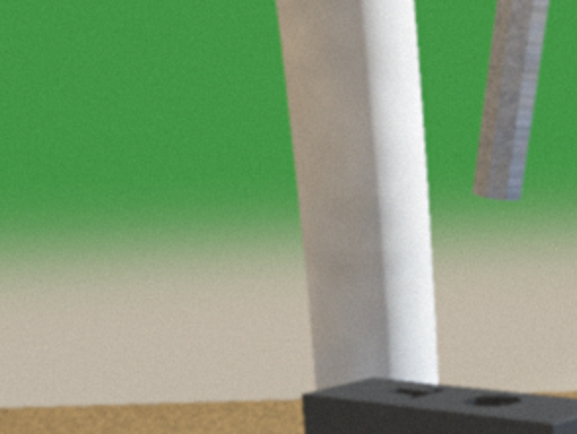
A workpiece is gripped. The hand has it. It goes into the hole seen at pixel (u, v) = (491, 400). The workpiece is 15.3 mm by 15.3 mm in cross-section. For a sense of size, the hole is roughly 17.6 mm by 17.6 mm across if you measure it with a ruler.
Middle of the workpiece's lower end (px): (496, 195)
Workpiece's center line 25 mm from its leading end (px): (507, 113)
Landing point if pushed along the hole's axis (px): (501, 379)
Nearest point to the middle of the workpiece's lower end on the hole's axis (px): (486, 200)
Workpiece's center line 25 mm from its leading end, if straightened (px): (494, 112)

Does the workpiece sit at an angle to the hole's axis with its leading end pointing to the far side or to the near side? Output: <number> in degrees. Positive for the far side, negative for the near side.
+7.2

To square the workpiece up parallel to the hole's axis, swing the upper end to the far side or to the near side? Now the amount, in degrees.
7.2° to the far side

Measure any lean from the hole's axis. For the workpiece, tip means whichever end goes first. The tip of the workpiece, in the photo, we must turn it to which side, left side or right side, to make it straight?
right

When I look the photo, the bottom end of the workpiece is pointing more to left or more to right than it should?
left

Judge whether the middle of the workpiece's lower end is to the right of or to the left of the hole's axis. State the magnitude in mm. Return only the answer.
3.1 mm right

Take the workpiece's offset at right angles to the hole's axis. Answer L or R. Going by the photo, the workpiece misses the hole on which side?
R

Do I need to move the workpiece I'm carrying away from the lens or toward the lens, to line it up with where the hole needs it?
I need to move it toward the lens.

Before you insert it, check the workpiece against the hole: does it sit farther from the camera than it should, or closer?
Farther
